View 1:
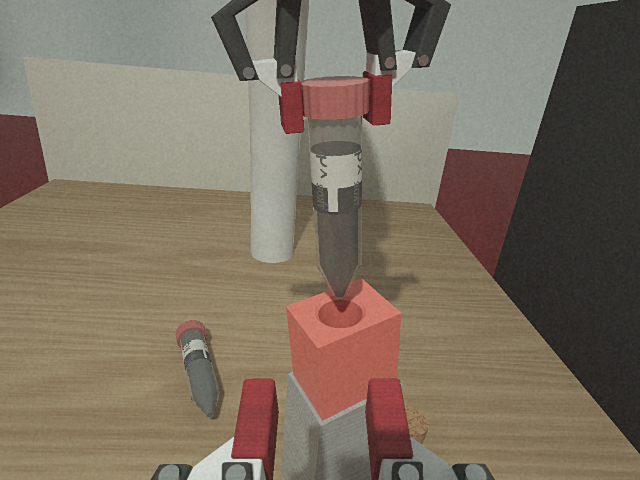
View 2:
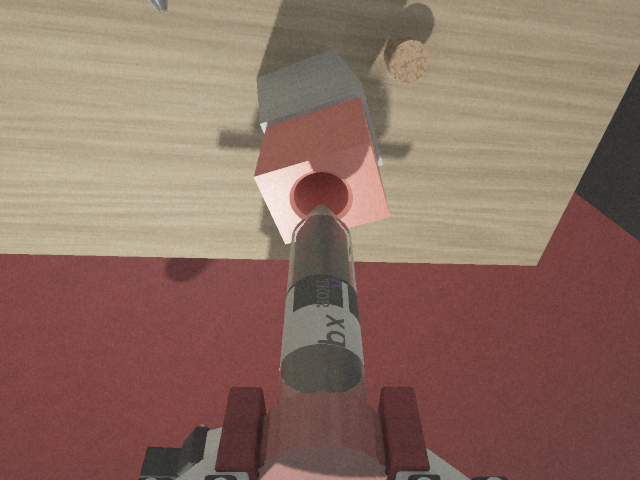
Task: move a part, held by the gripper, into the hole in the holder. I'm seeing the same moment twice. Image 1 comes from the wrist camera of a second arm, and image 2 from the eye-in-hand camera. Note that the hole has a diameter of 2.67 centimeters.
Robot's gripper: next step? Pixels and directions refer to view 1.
It's lined up and straight, so guide it straight in.
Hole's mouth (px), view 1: [340, 310]
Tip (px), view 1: [339, 295]
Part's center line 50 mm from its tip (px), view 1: [337, 219]
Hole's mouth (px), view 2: [321, 198]
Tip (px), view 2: [321, 210]
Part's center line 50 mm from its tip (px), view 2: [321, 284]
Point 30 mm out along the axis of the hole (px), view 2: [321, 235]
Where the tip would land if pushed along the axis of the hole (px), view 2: [321, 198]
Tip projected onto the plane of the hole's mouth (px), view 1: [340, 310]
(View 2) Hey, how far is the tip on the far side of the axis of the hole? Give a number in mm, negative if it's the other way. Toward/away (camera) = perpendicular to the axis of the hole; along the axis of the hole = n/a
-0.5
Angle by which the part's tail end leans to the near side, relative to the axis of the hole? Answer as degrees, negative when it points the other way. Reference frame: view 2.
0
